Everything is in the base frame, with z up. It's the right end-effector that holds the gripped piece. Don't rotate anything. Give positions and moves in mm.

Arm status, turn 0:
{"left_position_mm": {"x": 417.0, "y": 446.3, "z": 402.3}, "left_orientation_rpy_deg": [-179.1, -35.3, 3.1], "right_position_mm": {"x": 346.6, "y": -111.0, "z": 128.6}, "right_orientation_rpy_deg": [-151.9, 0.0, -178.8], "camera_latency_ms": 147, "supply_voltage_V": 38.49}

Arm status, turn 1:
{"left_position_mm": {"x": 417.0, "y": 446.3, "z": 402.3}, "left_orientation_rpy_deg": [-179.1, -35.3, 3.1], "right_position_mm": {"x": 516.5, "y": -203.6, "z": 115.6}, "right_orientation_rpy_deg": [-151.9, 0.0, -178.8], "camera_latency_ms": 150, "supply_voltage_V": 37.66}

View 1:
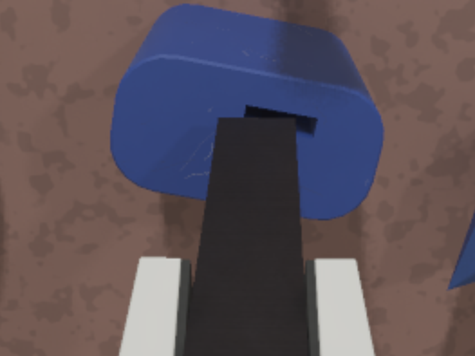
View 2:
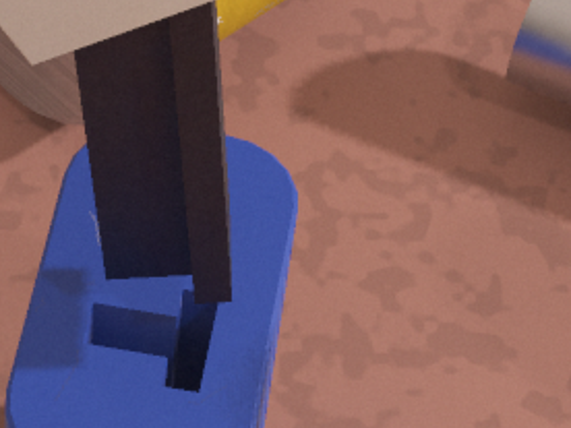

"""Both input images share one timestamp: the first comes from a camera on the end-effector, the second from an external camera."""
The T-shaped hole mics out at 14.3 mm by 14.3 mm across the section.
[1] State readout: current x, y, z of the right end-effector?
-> {"x": 516.5, "y": -203.6, "z": 115.6}
